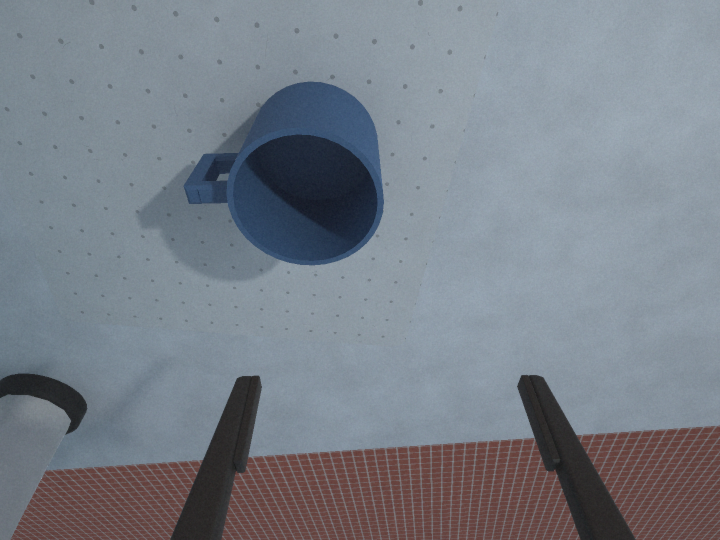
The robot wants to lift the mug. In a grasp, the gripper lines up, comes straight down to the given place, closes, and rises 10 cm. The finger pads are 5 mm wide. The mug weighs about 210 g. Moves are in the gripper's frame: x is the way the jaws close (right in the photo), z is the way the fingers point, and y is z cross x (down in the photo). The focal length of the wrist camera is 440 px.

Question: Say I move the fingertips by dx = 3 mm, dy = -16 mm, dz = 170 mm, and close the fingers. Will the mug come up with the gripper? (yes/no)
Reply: no

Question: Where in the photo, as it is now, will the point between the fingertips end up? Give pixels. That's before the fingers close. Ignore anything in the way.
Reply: [377, 111]

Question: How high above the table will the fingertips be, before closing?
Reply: 44 mm

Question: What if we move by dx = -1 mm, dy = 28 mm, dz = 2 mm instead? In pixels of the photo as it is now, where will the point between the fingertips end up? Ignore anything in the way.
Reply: [381, 430]

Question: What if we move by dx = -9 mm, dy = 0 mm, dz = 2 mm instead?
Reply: [359, 375]

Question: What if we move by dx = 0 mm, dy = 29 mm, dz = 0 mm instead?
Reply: [385, 436]

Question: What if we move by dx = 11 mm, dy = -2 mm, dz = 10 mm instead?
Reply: [426, 349]
